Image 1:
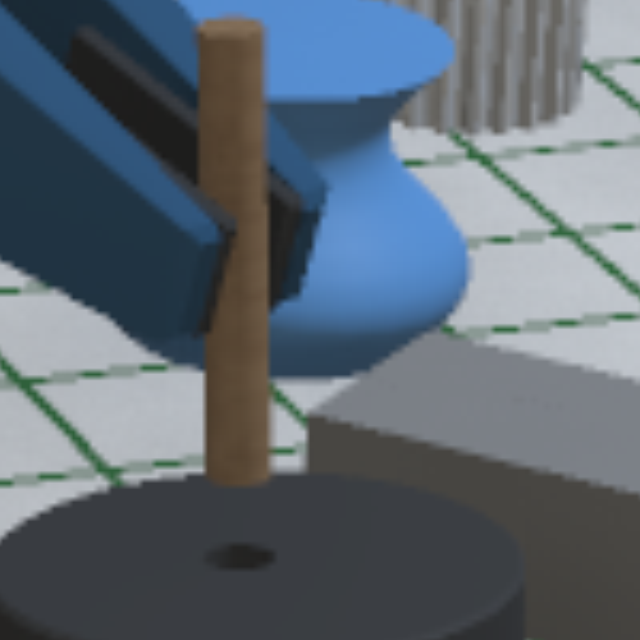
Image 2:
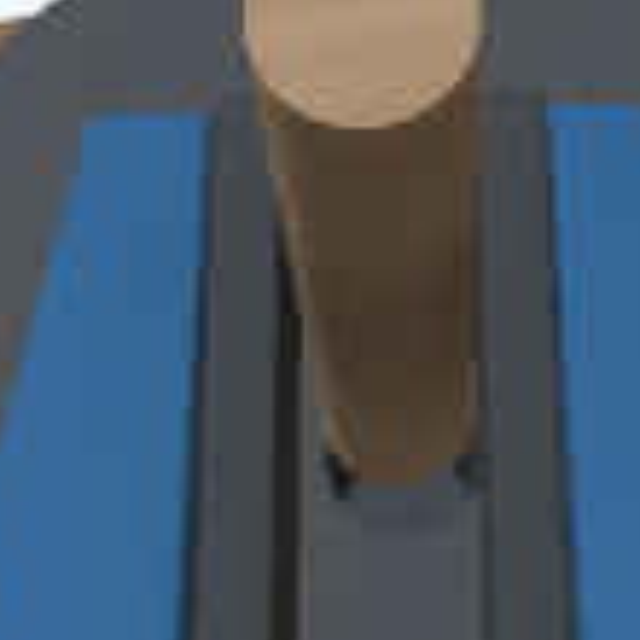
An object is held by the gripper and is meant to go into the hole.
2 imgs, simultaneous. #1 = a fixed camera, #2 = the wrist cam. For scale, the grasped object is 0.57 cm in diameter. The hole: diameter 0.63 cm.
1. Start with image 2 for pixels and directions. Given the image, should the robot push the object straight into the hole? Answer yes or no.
Yes. It's lined up and straight, so slide it straight in.
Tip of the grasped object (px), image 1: (239, 475)
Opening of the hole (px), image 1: (239, 557)
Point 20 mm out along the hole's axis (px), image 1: (235, 336)
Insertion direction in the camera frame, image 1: [0.02, 0.88, 0.48]
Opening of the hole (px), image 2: (404, 460)
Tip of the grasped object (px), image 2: (398, 413)
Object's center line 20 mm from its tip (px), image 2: (384, 256)
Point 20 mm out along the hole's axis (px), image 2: (393, 322)
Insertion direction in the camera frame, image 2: [0.01, 0.26, 0.97]
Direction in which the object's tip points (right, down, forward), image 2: [0.02, 0.26, 0.97]
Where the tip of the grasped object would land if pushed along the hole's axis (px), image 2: (402, 458)
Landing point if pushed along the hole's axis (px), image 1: (240, 557)
